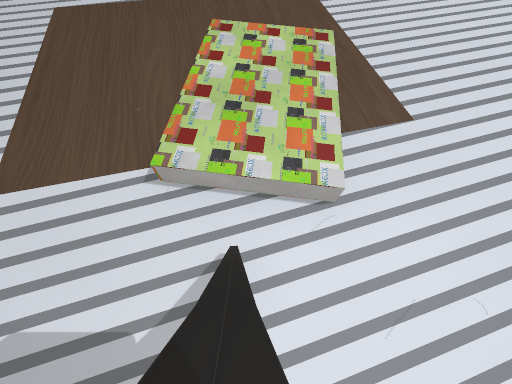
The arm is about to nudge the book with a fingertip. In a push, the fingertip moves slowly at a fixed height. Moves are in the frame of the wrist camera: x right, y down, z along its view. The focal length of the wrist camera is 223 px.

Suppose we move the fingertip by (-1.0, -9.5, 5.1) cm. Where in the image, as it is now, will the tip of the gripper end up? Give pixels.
(228, 127)

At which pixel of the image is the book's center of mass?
(261, 93)

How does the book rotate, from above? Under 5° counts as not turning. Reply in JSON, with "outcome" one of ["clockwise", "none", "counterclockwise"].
{"outcome": "clockwise"}
